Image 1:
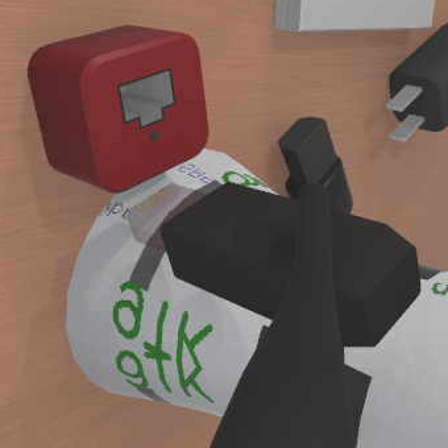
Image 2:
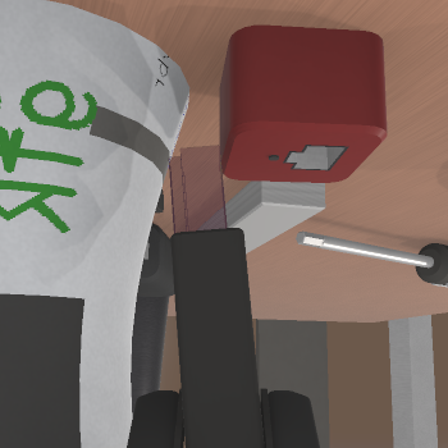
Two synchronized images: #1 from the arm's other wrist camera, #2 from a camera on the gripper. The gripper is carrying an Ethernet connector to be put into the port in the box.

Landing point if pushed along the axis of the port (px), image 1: (143, 206)
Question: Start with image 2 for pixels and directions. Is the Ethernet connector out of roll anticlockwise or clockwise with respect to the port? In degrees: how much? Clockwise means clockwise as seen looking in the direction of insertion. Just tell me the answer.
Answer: Anticlockwise, 6°
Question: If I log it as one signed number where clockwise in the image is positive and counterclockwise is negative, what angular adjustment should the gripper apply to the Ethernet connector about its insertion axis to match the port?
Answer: 6°
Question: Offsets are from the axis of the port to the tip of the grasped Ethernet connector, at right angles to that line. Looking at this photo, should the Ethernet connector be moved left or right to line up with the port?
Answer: It should be moved right.
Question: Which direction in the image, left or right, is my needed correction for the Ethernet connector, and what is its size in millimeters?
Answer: Right, 21 mm
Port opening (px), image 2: (318, 158)
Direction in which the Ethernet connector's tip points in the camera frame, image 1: [-0.77, -0.13, 0.62]
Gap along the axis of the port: 3 mm
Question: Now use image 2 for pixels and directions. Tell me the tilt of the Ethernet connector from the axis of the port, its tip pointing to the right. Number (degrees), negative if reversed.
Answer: -5
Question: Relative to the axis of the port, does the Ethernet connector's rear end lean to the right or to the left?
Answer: Right
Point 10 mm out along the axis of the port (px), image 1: (182, 104)
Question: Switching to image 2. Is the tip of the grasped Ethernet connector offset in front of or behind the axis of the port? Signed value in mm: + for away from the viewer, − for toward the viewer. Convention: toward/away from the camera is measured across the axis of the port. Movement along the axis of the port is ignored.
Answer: -9
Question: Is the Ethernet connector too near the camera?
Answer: Yes
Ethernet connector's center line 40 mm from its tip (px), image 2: (220, 392)
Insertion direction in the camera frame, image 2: [0.00, -0.99, 0.15]
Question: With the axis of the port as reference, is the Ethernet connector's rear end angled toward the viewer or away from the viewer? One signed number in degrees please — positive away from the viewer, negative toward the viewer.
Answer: -2
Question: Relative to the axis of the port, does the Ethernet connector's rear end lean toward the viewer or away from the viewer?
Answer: Toward
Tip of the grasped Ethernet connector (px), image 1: (153, 210)
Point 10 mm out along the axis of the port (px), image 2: (319, 210)
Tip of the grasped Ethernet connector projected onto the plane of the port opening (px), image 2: (201, 143)
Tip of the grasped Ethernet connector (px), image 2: (201, 159)
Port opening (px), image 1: (147, 95)
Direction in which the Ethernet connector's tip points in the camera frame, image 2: [-0.09, -0.98, 0.19]
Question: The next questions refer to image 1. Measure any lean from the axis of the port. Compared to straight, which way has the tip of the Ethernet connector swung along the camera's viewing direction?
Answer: Away from the camera
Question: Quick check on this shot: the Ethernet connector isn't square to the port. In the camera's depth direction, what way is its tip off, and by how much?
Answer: Away from the camera, 5°
